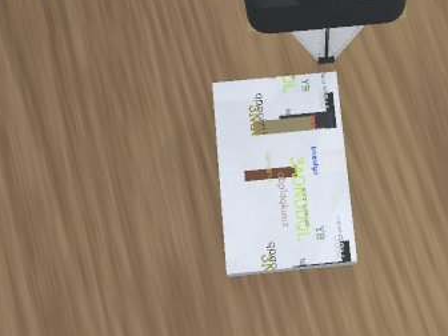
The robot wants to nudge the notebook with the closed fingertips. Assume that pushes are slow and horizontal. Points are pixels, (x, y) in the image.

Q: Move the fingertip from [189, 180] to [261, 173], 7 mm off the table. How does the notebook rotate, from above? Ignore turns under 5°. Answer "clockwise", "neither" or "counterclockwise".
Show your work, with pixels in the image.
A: In the image, it goes mostly right.
The center of mass is at [283, 172].
The push's line passes through the center of mass.
Pushing right, through the center of mass, slides it with almost no turn.
Answer: neither
